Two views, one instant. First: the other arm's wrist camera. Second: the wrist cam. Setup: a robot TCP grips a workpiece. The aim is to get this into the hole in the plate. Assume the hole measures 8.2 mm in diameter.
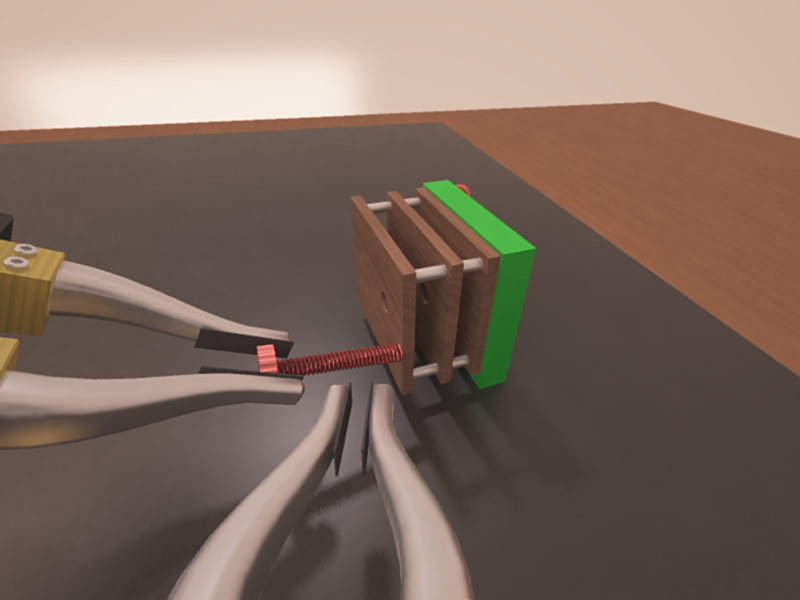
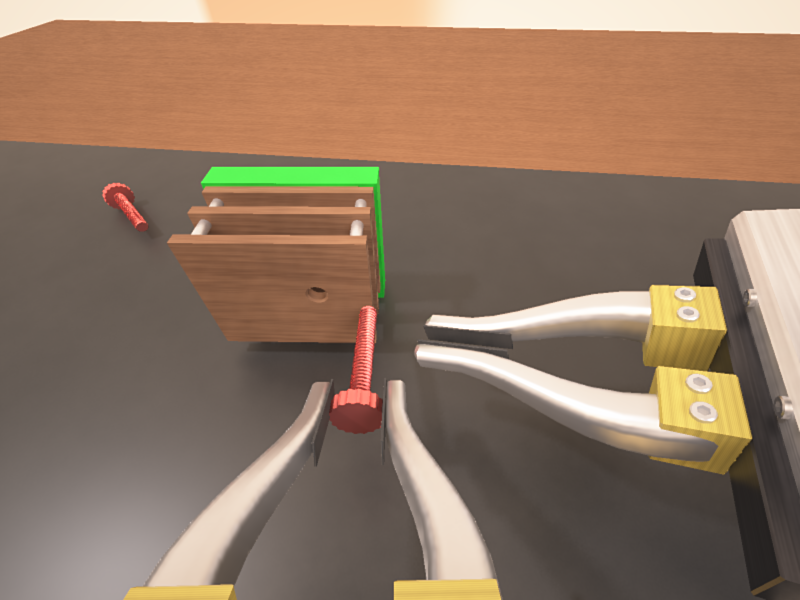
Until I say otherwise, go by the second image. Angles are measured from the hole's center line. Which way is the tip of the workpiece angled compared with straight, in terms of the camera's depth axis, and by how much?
Away from the camera, 9°
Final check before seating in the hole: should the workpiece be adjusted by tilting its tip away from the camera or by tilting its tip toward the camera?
It should be adjusted by tilting its tip 9° toward the camera.
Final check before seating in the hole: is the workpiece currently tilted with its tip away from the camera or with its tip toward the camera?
It is tilted with its tip 9° away from the camera.
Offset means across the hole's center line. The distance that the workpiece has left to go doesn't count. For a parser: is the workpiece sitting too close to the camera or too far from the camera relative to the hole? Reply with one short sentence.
It is too far from the camera.
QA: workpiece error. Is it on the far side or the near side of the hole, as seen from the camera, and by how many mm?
Far side, 5 mm
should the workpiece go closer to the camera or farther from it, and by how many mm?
closer to the camera, 5 mm
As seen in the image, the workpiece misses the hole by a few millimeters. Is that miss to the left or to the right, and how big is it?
To the right, 24 mm
